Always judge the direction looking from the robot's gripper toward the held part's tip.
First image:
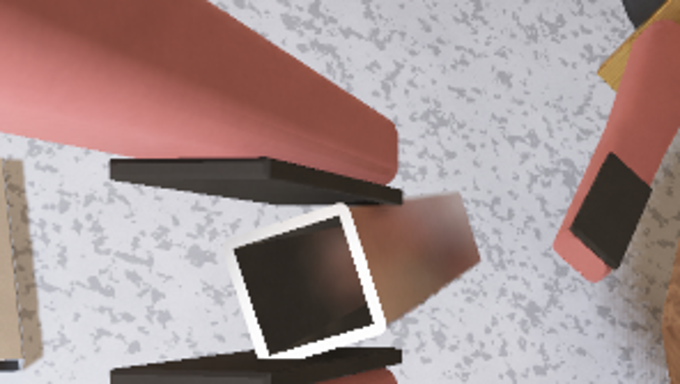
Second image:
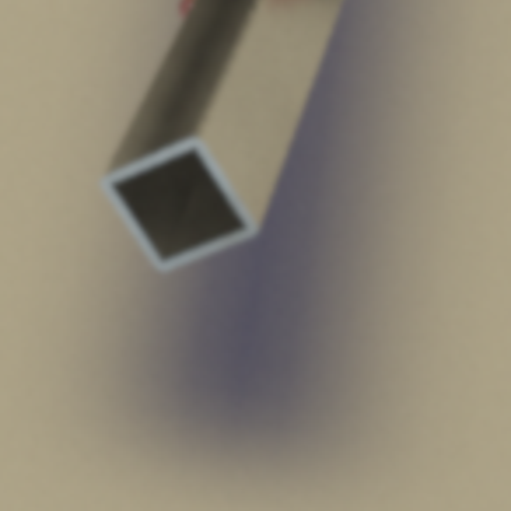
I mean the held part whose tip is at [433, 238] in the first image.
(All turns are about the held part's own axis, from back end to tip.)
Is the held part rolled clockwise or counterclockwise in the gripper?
Counterclockwise
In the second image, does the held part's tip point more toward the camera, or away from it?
Toward
